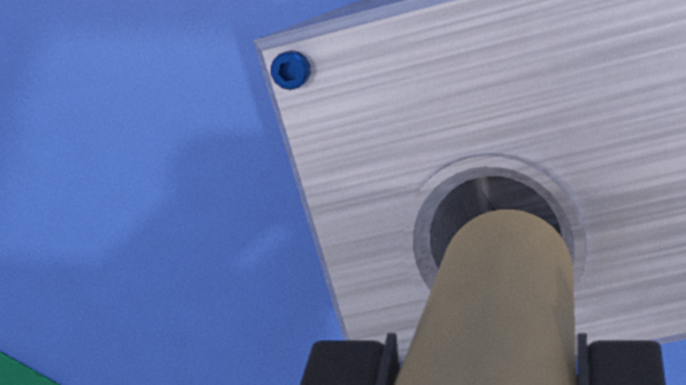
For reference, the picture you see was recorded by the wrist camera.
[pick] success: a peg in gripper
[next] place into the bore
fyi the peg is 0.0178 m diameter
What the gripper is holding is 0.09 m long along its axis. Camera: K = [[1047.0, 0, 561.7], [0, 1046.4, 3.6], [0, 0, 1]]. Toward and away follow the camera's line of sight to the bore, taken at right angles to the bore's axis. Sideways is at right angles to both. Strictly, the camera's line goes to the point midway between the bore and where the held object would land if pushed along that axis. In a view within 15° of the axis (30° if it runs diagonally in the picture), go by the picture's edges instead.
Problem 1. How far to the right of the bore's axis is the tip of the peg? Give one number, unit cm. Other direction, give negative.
0.35
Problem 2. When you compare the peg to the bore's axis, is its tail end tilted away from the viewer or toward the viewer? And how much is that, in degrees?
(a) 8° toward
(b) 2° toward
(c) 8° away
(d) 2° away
a
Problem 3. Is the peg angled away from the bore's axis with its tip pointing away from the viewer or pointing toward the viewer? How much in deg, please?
Away, 8°
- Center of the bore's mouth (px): (492, 246)
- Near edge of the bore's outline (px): (523, 188)
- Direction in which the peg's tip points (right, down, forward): [0.00, -0.05, 1.00]
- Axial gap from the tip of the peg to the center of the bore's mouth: 0.79 cm
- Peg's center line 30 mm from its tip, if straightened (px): (455, 375)
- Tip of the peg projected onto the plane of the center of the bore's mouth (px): (518, 249)
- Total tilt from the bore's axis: 9°
